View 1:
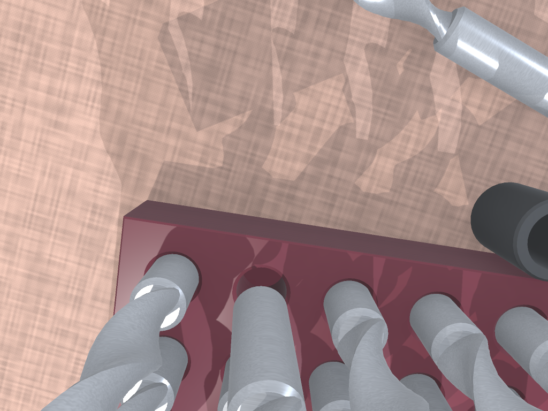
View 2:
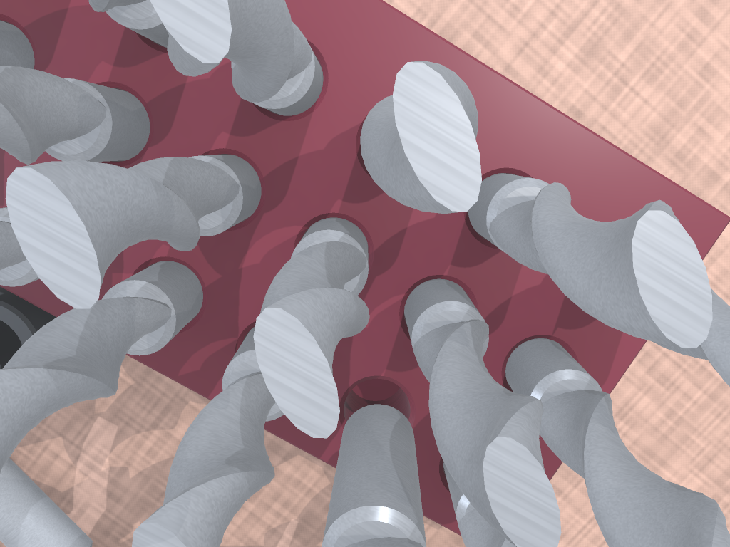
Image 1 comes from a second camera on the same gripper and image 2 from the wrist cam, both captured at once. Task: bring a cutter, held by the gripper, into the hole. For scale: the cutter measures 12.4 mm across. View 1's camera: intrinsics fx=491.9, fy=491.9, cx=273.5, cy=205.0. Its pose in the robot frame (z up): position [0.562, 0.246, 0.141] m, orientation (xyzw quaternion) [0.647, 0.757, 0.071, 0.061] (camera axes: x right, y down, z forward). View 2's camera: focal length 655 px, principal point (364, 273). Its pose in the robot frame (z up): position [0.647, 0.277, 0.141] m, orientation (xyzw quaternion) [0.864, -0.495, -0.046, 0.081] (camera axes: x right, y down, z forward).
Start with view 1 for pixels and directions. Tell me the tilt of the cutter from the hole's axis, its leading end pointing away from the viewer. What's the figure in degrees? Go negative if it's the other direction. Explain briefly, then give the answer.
Leading end at (260, 309)
30 mm back along its center line: (264, 385)
If it were straight, that would be at (255, 378)
The difference has a component of 7.0 px away from the viewer
At about 5.35 px/mm, that's 7.0 / 5.35 = 1.3 mm
Its back end leans asin(1.3 / 30) = 2° that way, so its leading end points toward the viewer
Answer: -2
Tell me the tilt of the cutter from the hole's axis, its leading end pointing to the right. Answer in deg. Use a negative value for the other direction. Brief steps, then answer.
Leading end at (260, 309)
30 mm back along its center line: (264, 385)
If it were straight, that would be at (255, 378)
The difference has a component of 10.1 px to the right
At about 5.84 px/mm, that's 10.1 / 5.84 = 1.7 mm
Its back end leans asin(1.7 / 30) = 3° that way, so its leading end points to the left
Answer: -3
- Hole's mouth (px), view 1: (261, 292)
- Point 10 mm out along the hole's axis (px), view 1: (260, 308)
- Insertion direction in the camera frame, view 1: [0.00, -0.19, 0.98]
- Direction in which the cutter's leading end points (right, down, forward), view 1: [-0.05, -0.23, 0.97]
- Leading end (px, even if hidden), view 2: (378, 436)
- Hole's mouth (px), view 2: (377, 412)
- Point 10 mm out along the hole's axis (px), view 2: (378, 434)
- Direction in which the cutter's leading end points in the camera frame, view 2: [0.03, -0.12, 0.99]
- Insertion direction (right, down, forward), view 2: [0.00, -0.19, 0.98]
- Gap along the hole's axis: 10.5 mm
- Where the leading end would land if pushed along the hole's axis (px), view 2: (377, 412)
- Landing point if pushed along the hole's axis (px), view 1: (261, 292)
